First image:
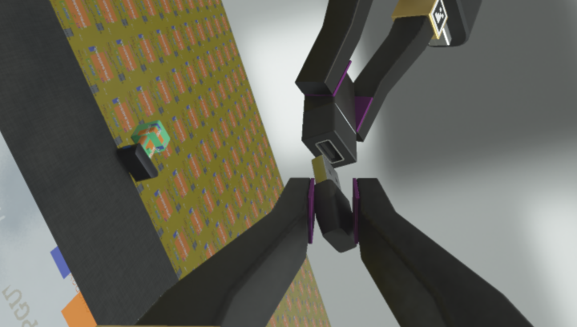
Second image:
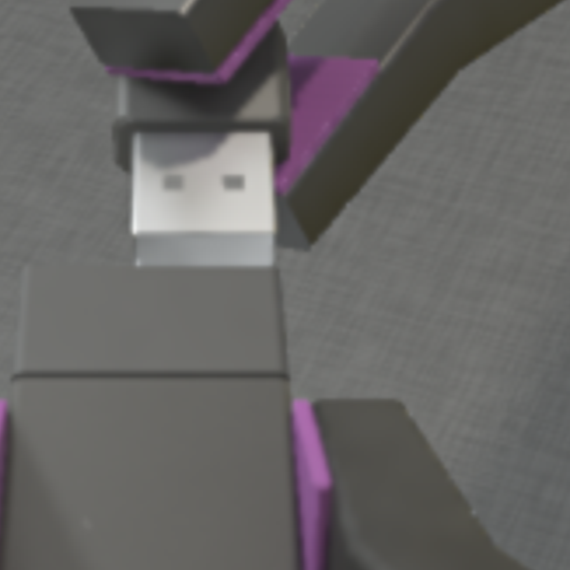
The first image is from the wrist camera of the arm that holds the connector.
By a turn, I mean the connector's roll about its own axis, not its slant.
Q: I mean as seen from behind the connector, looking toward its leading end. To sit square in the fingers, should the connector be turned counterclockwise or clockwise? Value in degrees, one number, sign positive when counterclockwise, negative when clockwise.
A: -25
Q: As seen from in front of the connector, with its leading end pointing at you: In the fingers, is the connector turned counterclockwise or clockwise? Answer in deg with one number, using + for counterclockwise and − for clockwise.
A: -25
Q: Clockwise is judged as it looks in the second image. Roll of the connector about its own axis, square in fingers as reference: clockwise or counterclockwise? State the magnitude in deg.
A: clockwise, 25°
